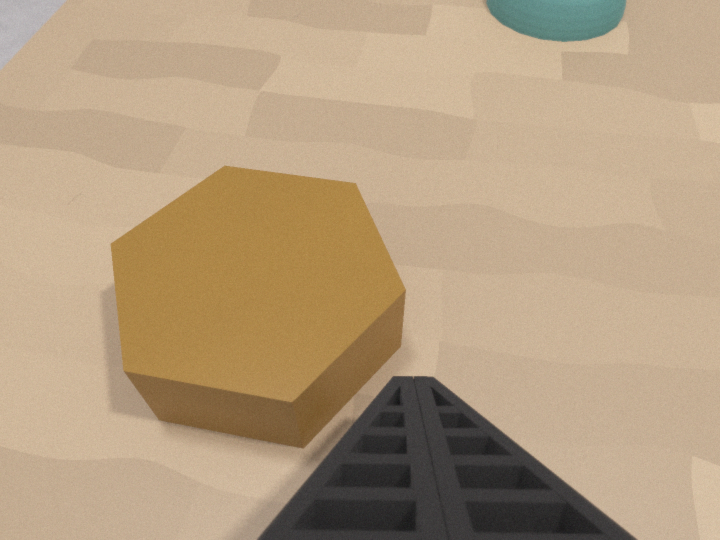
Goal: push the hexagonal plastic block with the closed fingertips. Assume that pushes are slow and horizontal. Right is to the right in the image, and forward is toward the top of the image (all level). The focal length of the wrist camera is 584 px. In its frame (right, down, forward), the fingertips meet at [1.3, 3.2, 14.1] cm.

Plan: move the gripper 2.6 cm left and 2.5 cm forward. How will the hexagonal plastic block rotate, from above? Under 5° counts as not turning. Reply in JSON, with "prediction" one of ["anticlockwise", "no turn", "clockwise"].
{"prediction": "no turn"}

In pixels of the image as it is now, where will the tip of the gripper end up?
[309, 317]
